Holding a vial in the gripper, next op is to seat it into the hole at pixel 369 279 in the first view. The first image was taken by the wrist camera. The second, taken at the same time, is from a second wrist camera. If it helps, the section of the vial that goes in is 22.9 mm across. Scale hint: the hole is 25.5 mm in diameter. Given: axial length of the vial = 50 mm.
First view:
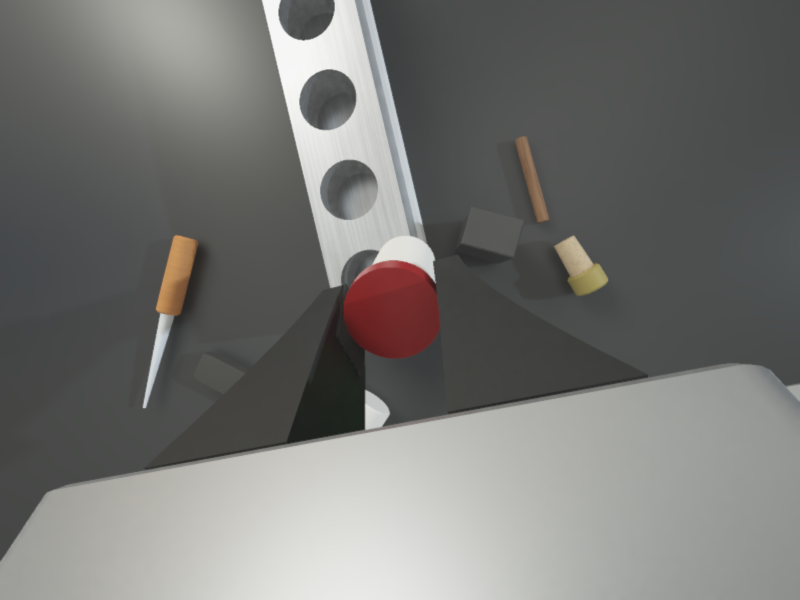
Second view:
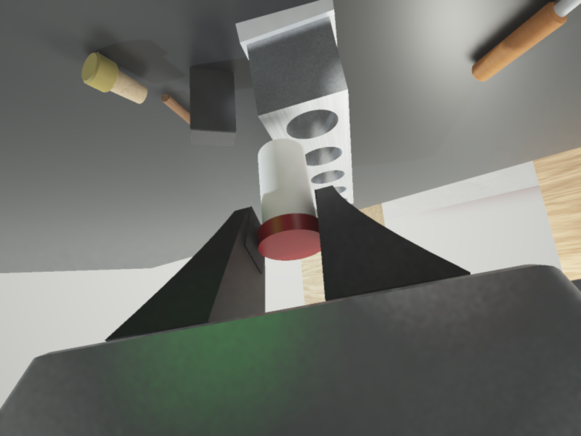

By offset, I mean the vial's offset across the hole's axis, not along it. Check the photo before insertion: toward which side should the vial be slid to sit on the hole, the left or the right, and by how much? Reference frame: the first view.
The left, 17 mm
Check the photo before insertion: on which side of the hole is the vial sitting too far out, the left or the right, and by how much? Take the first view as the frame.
The right, 17 mm
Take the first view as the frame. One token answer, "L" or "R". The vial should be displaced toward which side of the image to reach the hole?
L
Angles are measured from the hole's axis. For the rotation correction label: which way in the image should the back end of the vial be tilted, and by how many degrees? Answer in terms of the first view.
Left, 3°
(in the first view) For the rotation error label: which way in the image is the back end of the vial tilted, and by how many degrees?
Right, 3°
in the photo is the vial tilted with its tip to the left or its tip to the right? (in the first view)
left
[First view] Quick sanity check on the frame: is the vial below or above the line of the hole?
Above
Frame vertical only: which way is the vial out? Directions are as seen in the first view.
Toward the top
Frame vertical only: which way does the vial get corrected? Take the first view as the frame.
Toward the bottom
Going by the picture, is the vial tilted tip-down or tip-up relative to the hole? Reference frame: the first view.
tip-up
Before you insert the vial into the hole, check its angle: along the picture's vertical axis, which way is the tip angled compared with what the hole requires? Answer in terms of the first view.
Up
